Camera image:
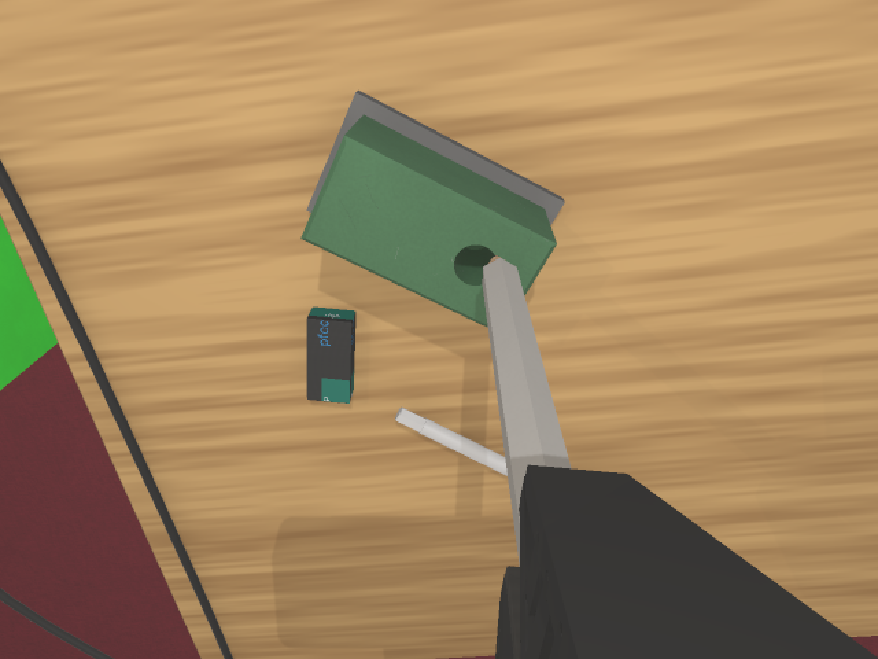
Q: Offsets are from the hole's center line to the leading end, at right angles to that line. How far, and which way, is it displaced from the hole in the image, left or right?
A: 5.4 mm right
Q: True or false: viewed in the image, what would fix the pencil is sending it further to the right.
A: False
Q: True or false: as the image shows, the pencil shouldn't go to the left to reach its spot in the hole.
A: False
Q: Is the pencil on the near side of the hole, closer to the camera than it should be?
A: Yes
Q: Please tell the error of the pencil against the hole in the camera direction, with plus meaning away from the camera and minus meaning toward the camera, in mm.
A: -3.6 mm
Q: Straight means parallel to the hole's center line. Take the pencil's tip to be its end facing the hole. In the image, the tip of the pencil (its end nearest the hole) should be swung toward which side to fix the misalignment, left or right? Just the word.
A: right
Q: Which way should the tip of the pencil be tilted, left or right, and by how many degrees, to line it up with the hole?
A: Right, 2 degrees
